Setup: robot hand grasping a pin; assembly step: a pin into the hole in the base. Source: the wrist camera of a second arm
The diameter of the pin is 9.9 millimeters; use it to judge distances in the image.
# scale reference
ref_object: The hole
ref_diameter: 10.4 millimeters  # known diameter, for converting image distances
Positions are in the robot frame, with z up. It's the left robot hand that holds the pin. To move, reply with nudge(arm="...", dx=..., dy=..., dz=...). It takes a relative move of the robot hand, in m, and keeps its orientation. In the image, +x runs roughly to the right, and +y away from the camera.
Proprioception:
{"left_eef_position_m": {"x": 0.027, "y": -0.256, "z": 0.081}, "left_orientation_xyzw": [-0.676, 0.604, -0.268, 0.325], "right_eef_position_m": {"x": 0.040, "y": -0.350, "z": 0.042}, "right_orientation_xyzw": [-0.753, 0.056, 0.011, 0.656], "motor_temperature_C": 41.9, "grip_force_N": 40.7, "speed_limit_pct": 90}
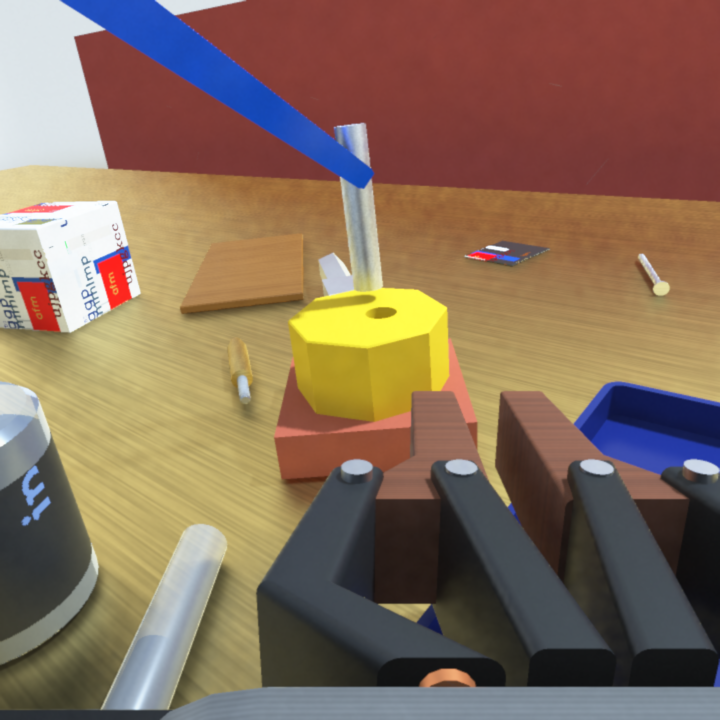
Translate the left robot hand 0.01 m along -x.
nudge(arm="left", dx=-0.010, dy=0.000, dz=0.000)
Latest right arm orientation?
[-0.753, 0.056, 0.011, 0.656]
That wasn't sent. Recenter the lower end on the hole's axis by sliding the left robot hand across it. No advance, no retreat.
nudge(arm="left", dx=0.003, dy=-0.015, dz=0.000)
